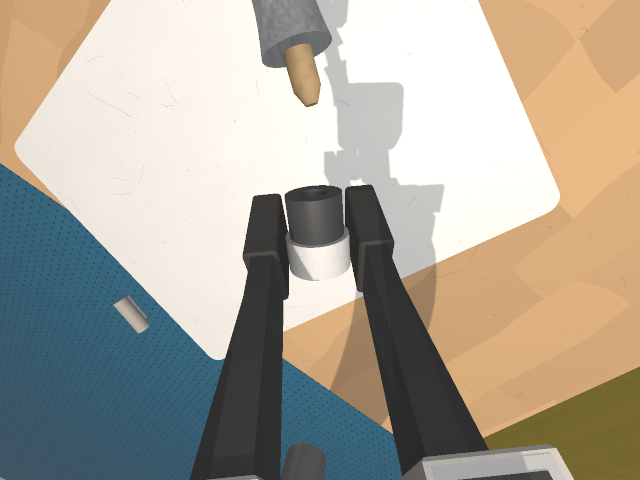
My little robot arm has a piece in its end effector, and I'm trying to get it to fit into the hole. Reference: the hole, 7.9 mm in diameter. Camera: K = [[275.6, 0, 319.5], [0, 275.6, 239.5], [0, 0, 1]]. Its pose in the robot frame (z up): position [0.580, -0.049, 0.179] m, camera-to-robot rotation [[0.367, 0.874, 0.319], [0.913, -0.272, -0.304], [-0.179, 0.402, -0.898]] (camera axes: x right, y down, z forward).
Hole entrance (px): [313, 192]
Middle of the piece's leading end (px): [311, 104]
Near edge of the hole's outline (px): [313, 196]
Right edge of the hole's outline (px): [326, 191]
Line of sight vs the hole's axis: 75 deg
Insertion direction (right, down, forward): [0.08, 0.90, 0.42]
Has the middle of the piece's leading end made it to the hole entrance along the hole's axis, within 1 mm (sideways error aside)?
No
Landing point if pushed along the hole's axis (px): [319, 194]
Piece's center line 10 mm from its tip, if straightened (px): [307, 56]
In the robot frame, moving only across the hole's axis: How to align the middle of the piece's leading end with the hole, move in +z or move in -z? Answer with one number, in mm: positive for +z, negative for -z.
-2.3
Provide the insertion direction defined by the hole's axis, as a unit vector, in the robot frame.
[0.95, -0.30, -0.03]
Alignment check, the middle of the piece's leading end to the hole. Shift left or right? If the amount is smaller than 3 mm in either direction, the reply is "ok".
ok
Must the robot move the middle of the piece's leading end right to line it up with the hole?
No
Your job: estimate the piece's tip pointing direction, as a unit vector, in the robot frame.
[0.99, -0.07, 0.08]
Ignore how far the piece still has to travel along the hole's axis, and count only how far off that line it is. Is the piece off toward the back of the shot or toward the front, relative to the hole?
Toward the front
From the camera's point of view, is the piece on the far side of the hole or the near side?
The near side
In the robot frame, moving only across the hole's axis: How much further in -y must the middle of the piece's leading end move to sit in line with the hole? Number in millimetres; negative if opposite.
+2.2
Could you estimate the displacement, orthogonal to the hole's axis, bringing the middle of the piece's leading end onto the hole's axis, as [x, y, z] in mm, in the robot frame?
[-0.8, -2.2, -2.3]
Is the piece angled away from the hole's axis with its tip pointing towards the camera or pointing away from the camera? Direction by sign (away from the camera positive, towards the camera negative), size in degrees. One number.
-9
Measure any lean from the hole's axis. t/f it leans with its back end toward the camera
false
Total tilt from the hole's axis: 15 deg
